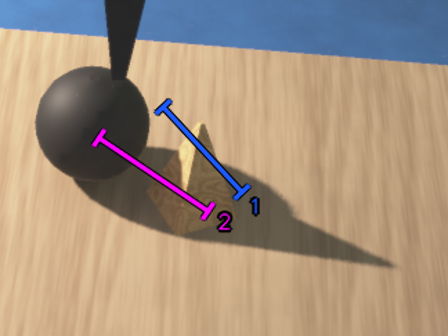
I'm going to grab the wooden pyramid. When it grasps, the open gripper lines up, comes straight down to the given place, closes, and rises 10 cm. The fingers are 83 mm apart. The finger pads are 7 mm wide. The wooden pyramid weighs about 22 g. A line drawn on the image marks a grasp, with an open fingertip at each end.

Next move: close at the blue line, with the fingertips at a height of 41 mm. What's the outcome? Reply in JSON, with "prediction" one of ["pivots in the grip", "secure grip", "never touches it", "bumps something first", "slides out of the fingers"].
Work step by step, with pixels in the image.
Open fingertips: [163, 107] and [241, 192]
Way in: clear.
The fingers overlap it by 22 mm from their tips.
Width at the pads: 15 mm
Once gripped, the pads press on it about 15° from head-on.
Weight: about 22 g
Center of mass: [194, 183], 4 mm horizontally from the middle of where it's gripped
The pads can hold that.
Answer: {"prediction": "secure grip"}
